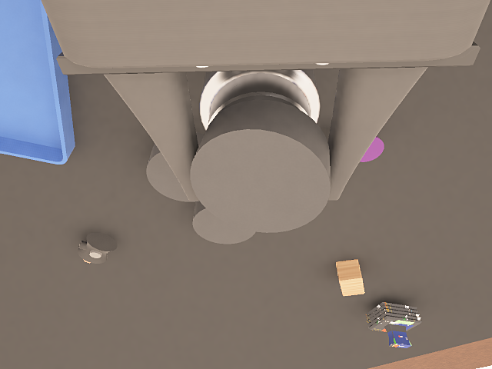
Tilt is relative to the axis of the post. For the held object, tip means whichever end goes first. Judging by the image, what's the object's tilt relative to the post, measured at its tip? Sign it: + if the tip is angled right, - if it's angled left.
8°
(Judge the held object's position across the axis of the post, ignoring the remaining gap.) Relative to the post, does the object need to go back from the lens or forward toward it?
Back from the lens, 2 mm.
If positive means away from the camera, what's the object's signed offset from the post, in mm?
-2 mm
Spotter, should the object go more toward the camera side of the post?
No
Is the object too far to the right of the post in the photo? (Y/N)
Y
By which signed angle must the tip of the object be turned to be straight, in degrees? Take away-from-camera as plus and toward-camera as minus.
-4°
